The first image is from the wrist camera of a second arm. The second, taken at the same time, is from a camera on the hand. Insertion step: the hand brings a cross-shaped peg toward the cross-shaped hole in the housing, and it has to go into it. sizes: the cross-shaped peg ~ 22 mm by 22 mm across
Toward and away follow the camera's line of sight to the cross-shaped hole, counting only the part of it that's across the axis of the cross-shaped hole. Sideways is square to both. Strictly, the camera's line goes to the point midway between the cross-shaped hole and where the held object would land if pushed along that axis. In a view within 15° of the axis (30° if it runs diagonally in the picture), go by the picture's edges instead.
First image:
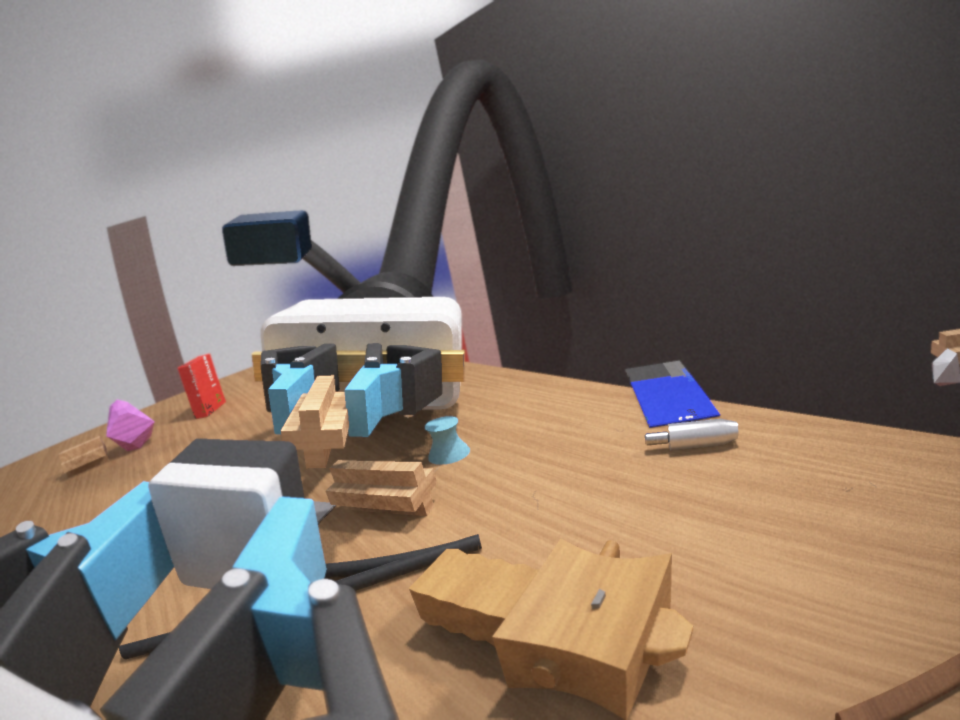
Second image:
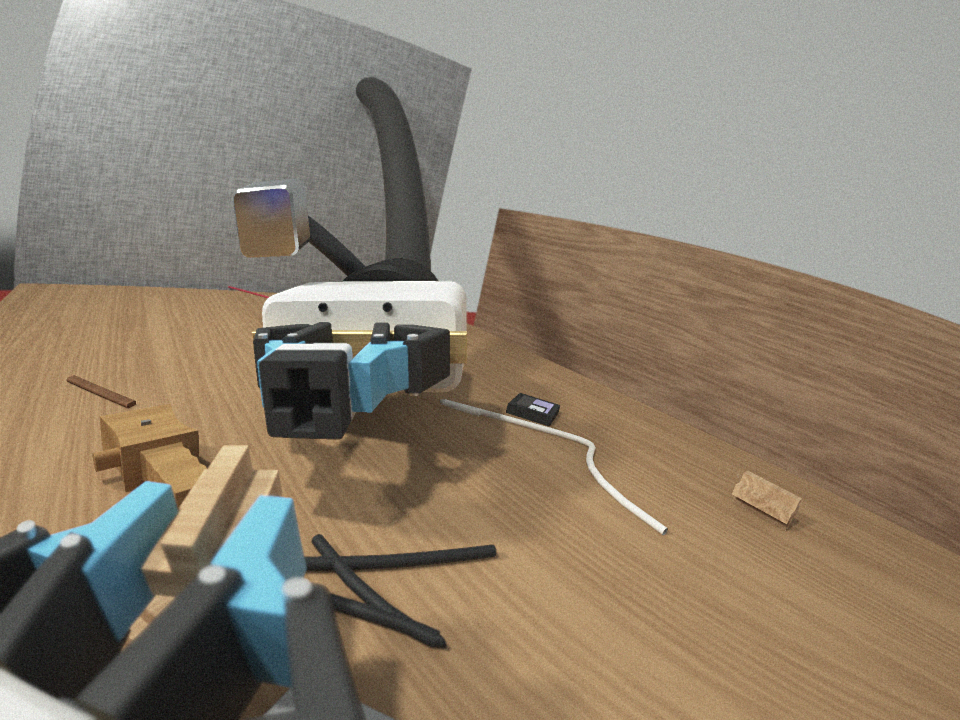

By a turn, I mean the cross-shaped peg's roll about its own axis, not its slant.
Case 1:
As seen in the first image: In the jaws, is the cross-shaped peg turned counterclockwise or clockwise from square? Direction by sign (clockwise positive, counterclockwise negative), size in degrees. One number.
0
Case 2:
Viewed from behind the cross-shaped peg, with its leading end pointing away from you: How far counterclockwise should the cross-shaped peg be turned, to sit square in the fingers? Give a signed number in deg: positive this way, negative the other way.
0
